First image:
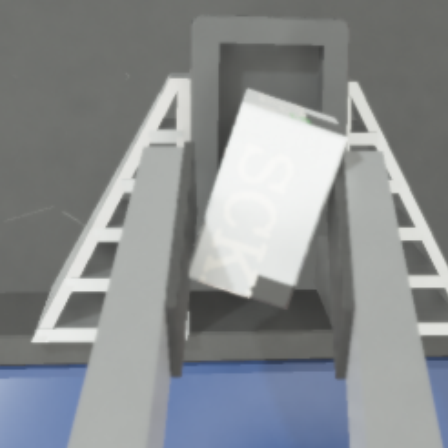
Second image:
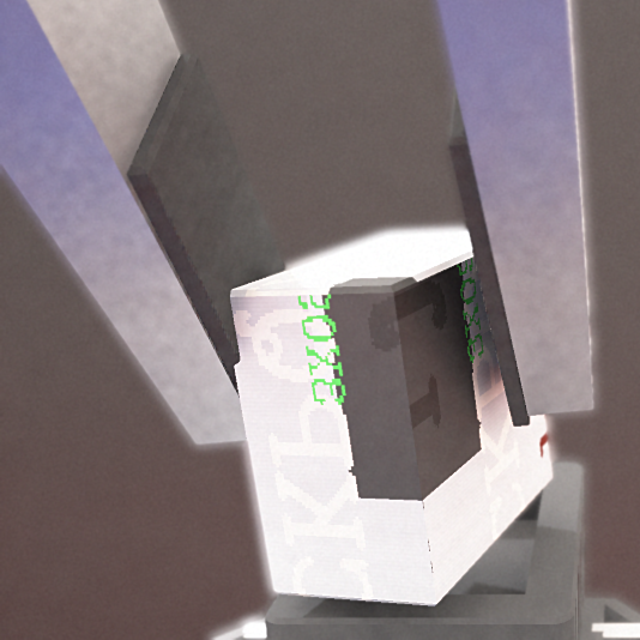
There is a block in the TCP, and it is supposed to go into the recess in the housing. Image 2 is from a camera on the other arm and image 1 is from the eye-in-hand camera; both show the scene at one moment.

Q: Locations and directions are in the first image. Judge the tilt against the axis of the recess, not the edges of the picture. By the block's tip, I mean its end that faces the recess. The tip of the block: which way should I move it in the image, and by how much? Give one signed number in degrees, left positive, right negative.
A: 5°

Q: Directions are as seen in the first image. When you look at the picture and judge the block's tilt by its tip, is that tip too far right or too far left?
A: The tip is too far right.

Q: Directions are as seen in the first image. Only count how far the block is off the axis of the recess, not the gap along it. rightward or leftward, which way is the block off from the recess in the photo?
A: leftward

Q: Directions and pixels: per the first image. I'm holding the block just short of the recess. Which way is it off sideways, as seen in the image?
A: Left.

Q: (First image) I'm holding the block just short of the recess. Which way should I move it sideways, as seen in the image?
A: Right.

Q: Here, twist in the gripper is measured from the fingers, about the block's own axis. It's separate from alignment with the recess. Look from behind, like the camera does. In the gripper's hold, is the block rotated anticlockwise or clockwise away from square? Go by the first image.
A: It's rotated clockwise by 18 degrees.

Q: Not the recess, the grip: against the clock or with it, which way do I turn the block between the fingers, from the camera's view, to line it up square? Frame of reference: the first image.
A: against

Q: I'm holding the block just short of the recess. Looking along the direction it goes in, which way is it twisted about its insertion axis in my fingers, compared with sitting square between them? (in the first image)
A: Clockwise

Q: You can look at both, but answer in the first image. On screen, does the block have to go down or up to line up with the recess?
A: Up

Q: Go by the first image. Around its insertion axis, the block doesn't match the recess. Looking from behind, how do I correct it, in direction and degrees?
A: Counter-clockwise by 18°

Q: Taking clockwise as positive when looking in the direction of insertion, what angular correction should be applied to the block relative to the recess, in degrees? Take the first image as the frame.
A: -18°
